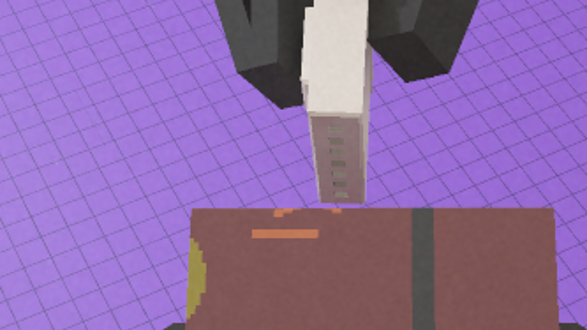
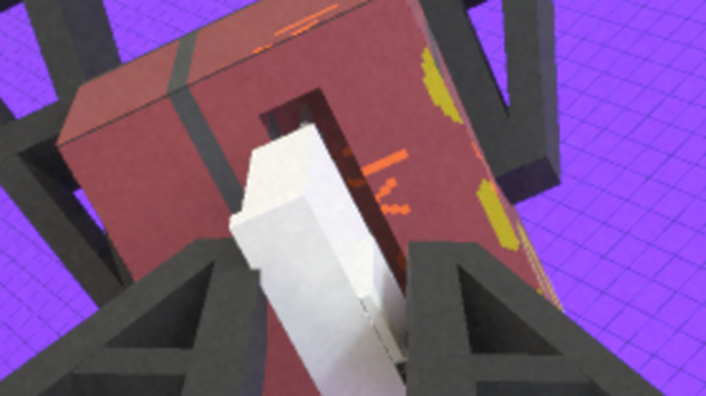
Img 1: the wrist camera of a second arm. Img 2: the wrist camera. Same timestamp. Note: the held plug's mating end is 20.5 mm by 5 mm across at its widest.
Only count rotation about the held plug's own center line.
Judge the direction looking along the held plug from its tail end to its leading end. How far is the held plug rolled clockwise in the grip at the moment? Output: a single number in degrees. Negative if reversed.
-26
